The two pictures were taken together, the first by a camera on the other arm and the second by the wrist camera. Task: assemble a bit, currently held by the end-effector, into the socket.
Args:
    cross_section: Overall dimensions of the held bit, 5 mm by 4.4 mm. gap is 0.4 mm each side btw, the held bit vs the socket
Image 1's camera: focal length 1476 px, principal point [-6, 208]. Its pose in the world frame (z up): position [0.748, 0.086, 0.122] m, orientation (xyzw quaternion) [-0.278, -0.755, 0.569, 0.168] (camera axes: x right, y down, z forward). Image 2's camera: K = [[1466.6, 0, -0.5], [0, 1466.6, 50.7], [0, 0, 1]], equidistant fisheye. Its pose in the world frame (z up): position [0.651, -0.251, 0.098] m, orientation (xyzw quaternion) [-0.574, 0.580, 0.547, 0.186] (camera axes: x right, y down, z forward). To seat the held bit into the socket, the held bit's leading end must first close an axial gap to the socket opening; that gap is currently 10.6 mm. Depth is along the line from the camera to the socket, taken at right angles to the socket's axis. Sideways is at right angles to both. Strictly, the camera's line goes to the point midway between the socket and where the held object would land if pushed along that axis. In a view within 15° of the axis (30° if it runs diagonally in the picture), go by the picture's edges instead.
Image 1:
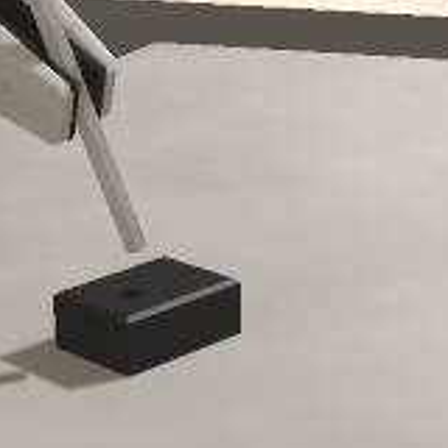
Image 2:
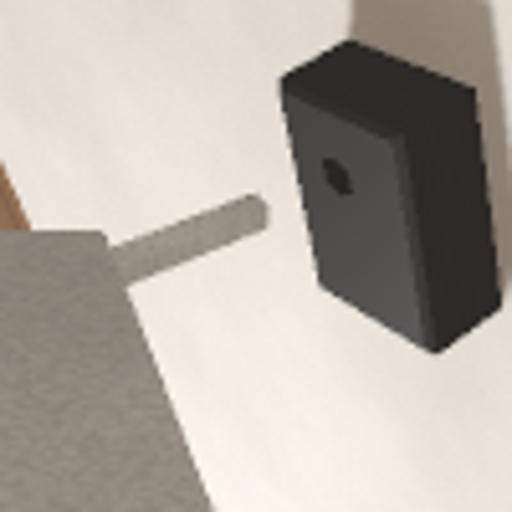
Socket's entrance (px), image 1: [130, 293]
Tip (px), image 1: [136, 248]
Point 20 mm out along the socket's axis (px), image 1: [127, 202]
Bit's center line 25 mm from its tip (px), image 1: [94, 139]
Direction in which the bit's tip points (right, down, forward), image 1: [0.37, 0.88, 0.31]
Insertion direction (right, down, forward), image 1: [0.06, 0.95, 0.30]
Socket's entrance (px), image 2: [337, 177]
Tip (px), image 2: [257, 211]
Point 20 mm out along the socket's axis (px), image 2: [206, 256]
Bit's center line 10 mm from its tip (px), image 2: [197, 235]
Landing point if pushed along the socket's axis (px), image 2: [325, 170]
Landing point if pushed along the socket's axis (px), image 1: [138, 296]
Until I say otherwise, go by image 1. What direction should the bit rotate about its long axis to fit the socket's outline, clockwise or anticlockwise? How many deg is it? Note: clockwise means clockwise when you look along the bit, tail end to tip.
Hard to tell from this view: probably between 10° clockwise and 20° anticlockwise. I'd look again from closer, or from another side.
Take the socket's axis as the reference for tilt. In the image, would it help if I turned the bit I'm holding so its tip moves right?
No
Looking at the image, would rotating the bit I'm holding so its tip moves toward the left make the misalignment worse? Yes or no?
No
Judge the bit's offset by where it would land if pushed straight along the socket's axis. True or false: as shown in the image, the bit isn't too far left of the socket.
True
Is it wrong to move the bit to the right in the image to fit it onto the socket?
Yes
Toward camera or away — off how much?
2 mm toward the camera.
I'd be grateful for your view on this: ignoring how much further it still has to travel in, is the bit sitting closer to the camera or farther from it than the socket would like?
closer
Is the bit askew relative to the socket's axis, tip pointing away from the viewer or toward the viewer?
Away
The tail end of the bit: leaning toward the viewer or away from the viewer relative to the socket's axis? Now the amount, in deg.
4° toward
